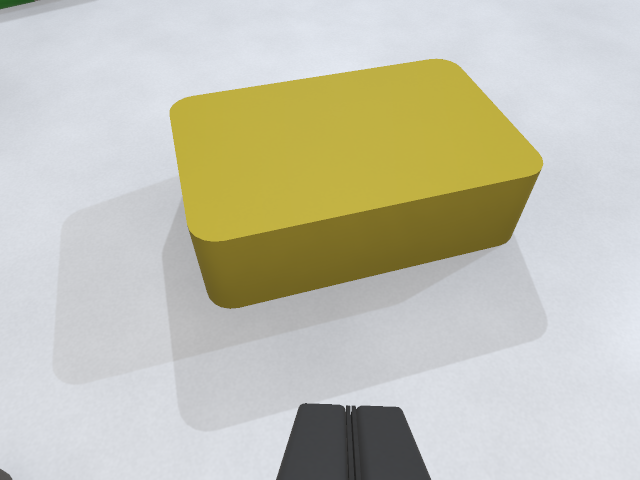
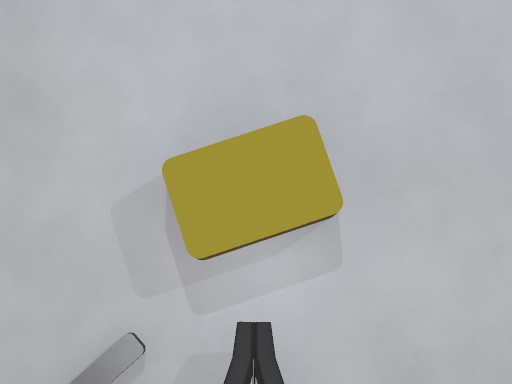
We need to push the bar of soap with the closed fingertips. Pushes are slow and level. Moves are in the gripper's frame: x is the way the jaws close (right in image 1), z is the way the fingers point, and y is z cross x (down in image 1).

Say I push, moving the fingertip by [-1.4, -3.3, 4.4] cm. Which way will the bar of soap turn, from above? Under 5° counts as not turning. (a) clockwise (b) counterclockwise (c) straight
a

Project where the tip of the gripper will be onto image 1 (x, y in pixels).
[291, 216]

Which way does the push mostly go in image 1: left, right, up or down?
up
